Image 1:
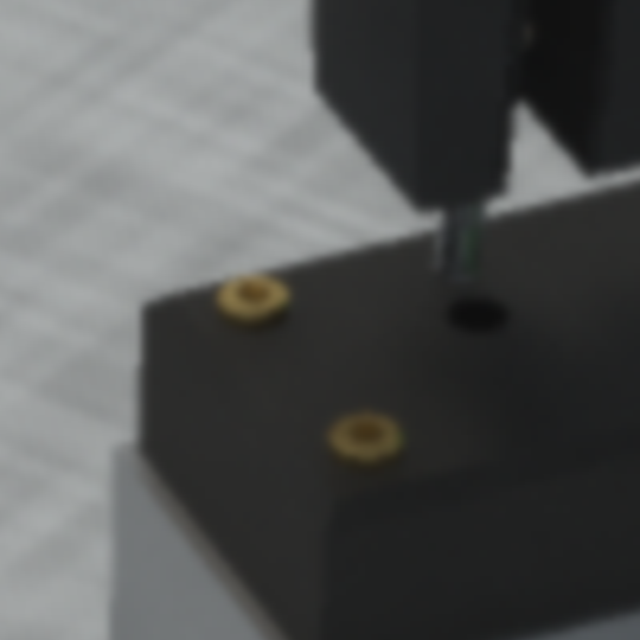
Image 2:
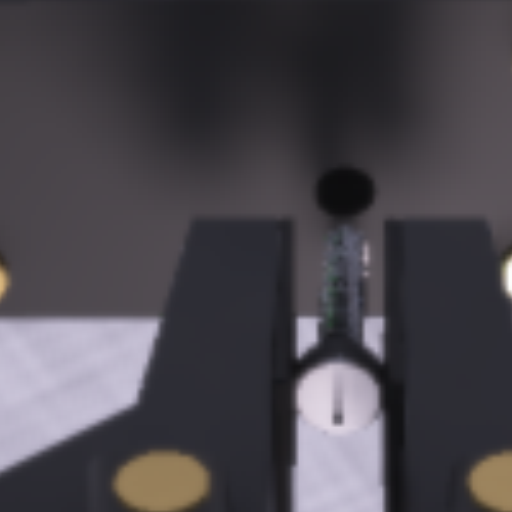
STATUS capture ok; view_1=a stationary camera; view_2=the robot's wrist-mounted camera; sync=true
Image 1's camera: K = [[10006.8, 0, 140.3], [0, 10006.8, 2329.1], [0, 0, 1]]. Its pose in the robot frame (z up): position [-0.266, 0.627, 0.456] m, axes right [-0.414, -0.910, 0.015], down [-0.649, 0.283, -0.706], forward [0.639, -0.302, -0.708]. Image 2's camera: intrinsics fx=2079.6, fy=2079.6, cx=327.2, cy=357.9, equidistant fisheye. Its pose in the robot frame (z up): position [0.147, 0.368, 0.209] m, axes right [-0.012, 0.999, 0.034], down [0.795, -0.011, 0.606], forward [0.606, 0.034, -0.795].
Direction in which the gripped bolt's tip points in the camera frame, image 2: [0.03, -0.55, 0.83]
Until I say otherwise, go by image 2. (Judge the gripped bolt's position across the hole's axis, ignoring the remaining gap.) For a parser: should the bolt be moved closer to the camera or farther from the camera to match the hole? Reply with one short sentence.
It should be moved closer to the camera.
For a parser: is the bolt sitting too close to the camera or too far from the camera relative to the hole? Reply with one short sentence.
It is too far from the camera.
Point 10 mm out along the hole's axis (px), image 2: (351, 277)
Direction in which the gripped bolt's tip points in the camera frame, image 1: [-0.10, 0.68, 0.73]
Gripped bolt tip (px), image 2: (345, 245)
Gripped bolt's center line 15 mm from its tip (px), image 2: (339, 367)
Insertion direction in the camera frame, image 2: [-0.03, -0.61, 0.79]
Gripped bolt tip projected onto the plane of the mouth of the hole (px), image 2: (344, 235)
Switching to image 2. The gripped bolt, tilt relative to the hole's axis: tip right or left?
Right
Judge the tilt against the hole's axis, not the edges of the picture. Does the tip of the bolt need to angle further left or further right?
Further left
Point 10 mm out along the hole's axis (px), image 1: (484, 182)
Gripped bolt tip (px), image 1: (454, 270)
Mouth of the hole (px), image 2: (345, 192)
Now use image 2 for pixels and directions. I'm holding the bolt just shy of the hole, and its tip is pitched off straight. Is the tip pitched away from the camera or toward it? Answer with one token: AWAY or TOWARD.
AWAY
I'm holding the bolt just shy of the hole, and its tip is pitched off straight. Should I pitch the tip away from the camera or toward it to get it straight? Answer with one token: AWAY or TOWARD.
TOWARD
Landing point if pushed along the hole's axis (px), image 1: (454, 287)
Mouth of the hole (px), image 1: (477, 314)
